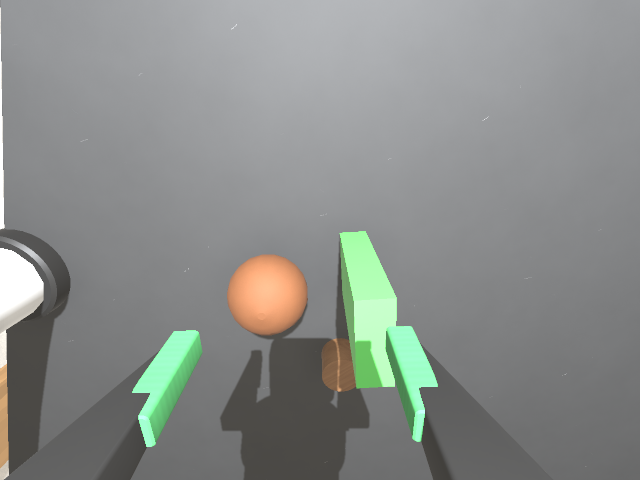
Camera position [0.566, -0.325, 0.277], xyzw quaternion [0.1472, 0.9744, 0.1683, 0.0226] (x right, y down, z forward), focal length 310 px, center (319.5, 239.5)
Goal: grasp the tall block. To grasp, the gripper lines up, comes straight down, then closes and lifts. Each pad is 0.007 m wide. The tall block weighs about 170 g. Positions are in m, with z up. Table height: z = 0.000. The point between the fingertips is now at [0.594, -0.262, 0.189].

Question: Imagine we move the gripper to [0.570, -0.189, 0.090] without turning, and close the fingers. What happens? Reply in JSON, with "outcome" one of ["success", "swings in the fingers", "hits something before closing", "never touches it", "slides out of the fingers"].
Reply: {"outcome": "success"}

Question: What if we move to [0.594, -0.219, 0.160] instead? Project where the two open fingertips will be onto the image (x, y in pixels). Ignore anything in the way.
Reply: [260, 376] and [394, 373]

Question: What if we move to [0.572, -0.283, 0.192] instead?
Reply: [234, 277] and [442, 272]

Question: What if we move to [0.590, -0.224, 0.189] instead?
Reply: [253, 419] and [418, 416]

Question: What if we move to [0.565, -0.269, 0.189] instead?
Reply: [273, 305] and [466, 301]

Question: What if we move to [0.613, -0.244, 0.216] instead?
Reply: [132, 472] and [353, 468]

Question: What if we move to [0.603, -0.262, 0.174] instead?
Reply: [193, 323] and [355, 319]

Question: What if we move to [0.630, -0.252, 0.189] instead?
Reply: [122, 390] and [295, 386]
